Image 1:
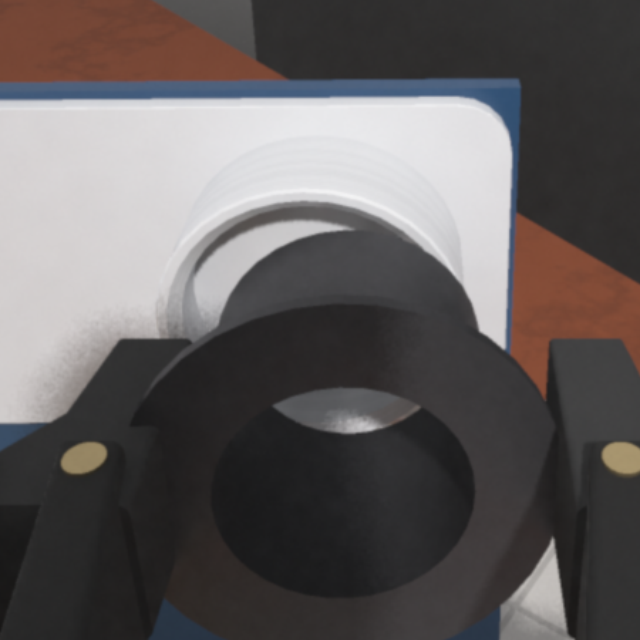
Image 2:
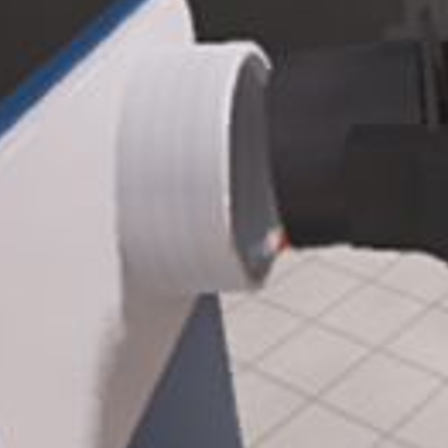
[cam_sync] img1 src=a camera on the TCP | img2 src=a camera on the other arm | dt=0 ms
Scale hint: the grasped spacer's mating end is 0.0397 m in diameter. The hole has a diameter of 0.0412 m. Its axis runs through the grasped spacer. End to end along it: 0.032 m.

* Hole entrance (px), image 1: [312, 327]
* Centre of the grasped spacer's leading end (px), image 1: [349, 347]
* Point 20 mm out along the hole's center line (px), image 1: [297, 414]
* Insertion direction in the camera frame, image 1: [-0.02, -0.42, 0.91]
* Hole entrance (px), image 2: [258, 166]
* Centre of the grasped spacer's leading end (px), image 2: [289, 152]
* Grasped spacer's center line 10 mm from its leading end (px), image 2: [337, 147]
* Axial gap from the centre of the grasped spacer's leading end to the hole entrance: 5.0 mm
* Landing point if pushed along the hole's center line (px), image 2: [264, 153]
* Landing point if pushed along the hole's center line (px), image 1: [351, 327]

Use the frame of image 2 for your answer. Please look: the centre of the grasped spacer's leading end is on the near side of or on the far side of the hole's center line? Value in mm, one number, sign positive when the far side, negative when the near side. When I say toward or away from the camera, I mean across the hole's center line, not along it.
5.6

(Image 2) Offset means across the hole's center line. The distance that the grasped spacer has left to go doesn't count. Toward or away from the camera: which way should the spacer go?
Toward the camera

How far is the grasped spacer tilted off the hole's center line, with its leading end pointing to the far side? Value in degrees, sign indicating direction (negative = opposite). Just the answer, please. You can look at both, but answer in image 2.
-1

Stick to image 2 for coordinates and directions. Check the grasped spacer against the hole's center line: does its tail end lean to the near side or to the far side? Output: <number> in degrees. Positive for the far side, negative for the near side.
1

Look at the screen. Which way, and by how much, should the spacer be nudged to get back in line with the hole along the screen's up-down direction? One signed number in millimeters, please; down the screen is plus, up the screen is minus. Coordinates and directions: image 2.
+2.6 mm

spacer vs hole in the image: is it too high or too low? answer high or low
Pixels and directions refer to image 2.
high

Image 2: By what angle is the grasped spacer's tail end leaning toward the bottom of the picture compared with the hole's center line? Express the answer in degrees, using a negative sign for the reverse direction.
-4

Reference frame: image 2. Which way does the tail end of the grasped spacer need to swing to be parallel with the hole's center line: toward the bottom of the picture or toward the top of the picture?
Down
